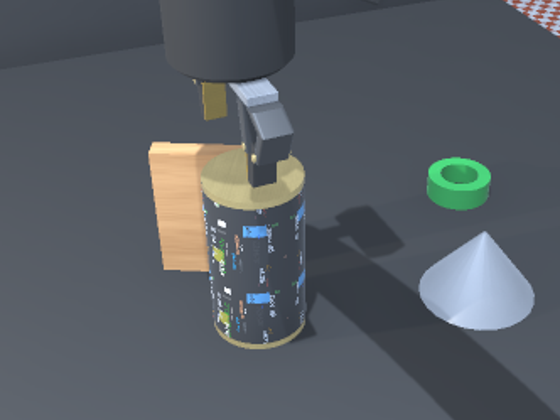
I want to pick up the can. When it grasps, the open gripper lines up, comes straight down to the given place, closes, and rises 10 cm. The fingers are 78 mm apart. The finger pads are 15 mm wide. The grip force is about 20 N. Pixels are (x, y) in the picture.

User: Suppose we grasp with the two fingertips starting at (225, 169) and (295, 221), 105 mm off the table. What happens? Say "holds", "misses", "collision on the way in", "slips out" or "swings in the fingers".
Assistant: holds
